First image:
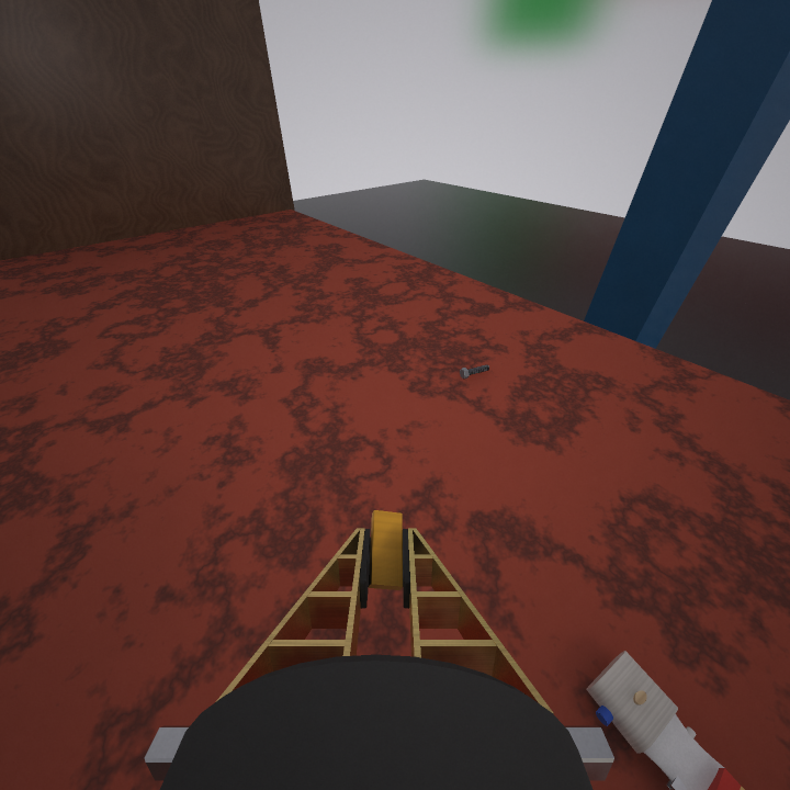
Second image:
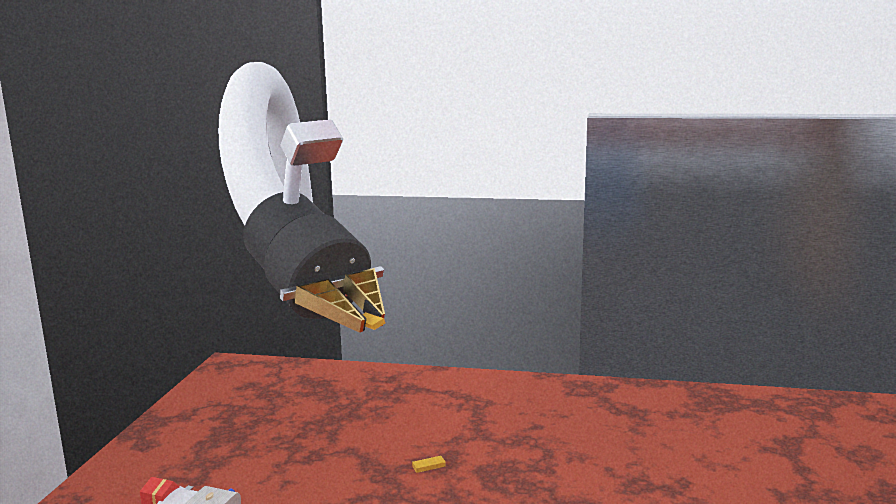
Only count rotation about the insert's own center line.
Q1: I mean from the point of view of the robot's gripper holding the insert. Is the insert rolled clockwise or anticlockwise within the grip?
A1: clockwise
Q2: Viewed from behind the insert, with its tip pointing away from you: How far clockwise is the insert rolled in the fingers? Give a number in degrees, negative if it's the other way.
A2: +15.0
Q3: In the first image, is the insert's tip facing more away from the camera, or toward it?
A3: away
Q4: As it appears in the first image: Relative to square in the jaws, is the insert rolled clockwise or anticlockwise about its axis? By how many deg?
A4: clockwise, 15.0°
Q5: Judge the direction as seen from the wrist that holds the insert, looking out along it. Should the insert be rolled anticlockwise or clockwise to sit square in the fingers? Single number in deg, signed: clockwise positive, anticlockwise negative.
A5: -15.0
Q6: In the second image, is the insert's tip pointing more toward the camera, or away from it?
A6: toward
